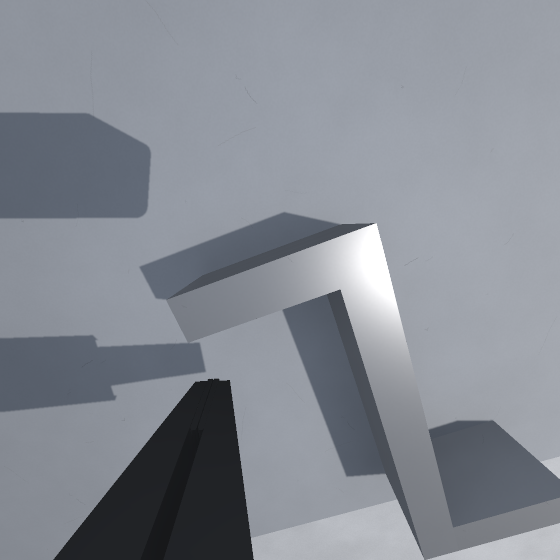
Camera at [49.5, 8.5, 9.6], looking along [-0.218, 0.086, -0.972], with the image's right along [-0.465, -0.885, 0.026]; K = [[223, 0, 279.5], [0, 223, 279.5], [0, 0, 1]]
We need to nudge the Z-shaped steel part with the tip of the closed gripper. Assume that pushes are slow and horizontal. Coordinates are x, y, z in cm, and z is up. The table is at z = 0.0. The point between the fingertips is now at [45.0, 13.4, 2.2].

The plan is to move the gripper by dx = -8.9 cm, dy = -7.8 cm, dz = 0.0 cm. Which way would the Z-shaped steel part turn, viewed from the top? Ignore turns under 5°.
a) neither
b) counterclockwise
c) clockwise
b

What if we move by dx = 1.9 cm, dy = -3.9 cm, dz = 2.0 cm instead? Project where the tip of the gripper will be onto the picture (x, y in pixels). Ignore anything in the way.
[286, 332]

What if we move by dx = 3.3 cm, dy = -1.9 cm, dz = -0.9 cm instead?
[220, 292]
